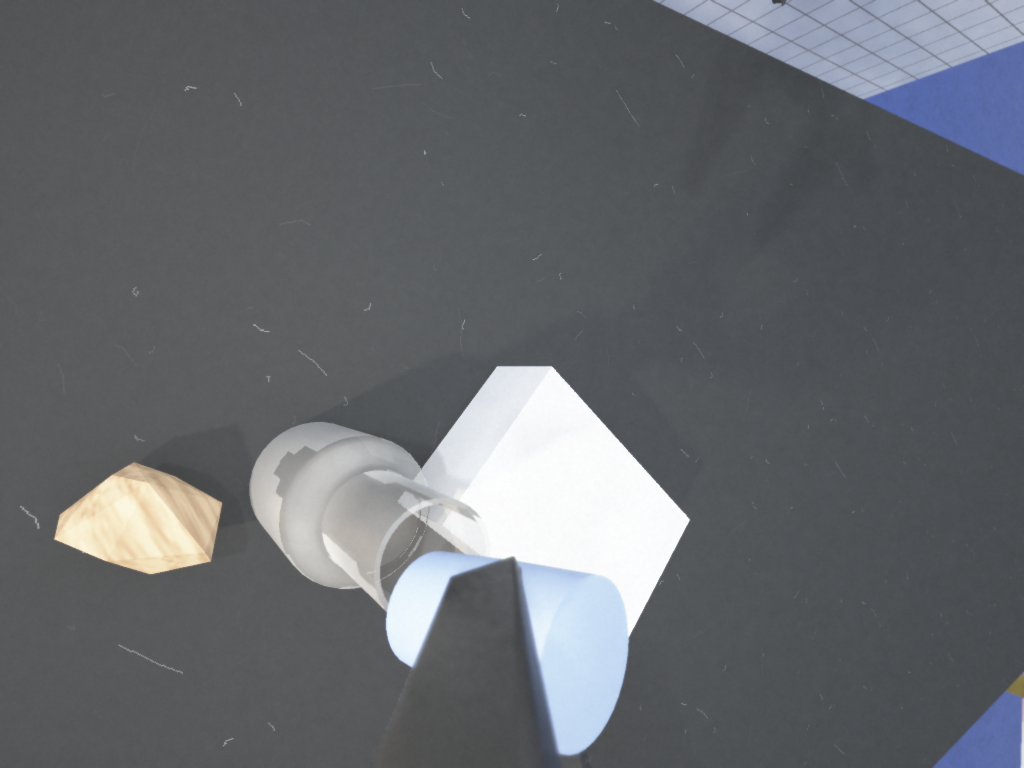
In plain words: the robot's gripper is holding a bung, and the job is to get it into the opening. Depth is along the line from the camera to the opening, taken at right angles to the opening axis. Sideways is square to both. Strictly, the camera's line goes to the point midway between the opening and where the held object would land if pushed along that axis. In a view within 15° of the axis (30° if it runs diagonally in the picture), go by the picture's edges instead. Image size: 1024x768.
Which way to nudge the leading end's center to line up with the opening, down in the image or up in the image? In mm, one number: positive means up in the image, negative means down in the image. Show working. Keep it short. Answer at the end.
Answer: Leading end at (430, 607), opening at (436, 562)
Gap along the axis ≈ 8.8 mm
Pushed straight in, it lands at (415, 594)
Its miss has a component of 38.4 px down in the image
Scale that way ≈ 4.16 px/mm
Offset = 38.4 / 4.16 = 9.2 mm
So: +9.2
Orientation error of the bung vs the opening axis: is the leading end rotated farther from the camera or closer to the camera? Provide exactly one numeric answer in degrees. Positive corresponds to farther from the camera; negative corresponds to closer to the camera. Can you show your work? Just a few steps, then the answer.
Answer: Leading end at (430, 607)
30 mm back along its center line: (528, 640)
If it were straight, that would be at (497, 662)
The difference has a component of 19.4 px farther from the camera
At about 3.77 px/mm, that's 19.4 / 3.77 = 5.1 mm
Its tail end leans asin(5.1 / 30) = 10° that way, so its leading end points closer to the camera
So: -10
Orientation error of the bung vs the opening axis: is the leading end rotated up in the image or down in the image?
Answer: down
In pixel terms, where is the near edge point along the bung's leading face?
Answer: (397, 581)
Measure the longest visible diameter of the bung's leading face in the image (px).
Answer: 118 px
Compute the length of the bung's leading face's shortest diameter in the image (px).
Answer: 76 px
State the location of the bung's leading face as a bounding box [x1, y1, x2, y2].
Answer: [386, 551, 468, 665]
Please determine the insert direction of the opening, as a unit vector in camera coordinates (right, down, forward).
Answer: [-0.56, -0.03, 0.83]
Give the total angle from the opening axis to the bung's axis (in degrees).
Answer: 16 deg
